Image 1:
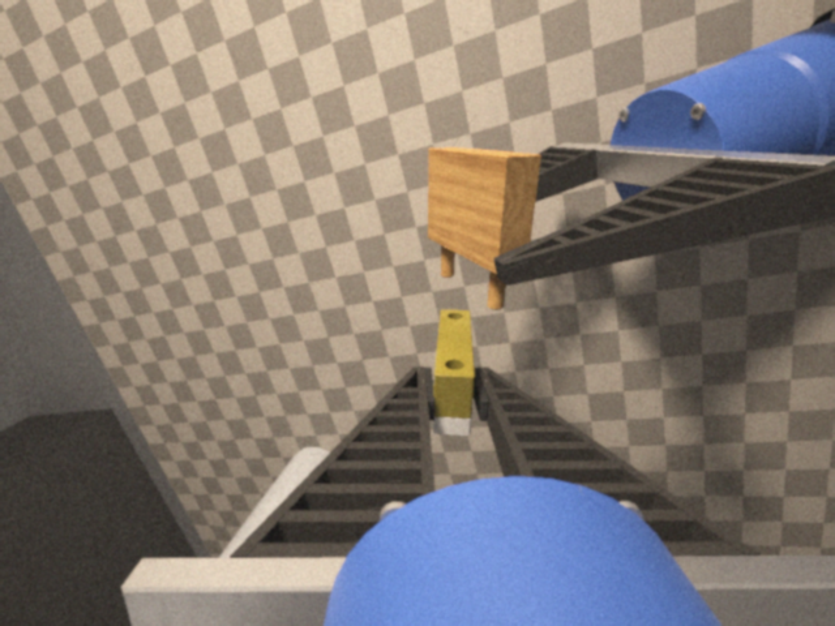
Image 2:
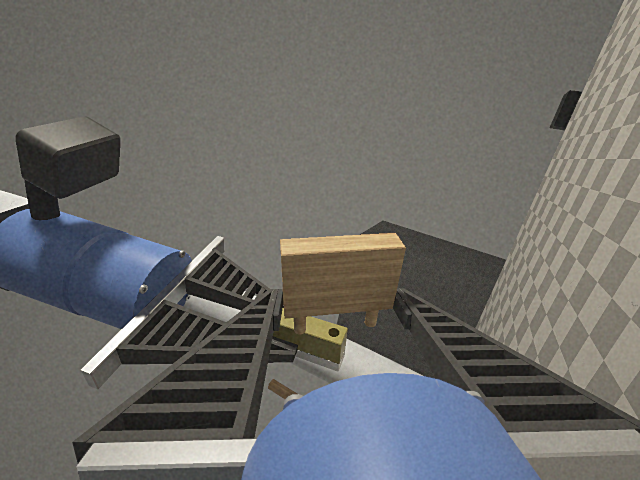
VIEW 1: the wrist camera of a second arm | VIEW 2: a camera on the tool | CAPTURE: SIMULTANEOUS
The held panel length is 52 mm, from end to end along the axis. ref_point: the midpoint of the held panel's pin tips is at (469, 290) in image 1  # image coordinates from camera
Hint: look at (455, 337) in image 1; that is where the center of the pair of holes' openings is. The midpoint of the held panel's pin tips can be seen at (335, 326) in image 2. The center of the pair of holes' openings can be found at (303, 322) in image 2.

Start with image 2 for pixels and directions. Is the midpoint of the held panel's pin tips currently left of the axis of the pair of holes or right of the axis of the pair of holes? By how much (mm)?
Right, 17.6 mm
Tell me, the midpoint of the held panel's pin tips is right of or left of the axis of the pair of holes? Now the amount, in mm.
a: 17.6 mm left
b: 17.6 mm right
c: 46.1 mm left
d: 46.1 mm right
b
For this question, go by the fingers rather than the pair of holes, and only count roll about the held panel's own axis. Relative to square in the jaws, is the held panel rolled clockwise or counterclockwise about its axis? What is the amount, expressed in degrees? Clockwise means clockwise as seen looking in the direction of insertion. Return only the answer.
Counterclockwise, 6°
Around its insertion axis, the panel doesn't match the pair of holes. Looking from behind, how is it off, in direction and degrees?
Counter-clockwise by 30°
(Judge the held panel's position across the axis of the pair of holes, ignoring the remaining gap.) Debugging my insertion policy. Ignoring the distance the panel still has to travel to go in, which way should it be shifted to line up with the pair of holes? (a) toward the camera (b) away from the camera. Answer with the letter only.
b
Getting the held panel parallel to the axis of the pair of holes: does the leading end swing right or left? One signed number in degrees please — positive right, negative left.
0
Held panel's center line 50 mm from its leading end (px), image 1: (476, 156)
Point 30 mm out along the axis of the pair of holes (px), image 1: (458, 258)
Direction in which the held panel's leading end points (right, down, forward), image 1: [0.00, 0.91, 0.42]
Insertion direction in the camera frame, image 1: [0.00, 0.91, 0.42]
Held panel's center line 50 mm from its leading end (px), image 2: (342, 246)
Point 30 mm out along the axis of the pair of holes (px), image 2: (302, 282)
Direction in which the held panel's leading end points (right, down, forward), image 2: [-0.03, 0.84, 0.54]
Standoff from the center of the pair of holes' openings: 10.6 mm
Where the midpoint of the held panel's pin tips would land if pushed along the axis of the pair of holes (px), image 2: (334, 340)
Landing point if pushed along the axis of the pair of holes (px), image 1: (467, 314)
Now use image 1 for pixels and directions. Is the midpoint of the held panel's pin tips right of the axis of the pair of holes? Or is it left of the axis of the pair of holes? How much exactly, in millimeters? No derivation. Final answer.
Right, 4.5 mm
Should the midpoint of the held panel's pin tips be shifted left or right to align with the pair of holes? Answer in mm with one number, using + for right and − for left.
-4.5
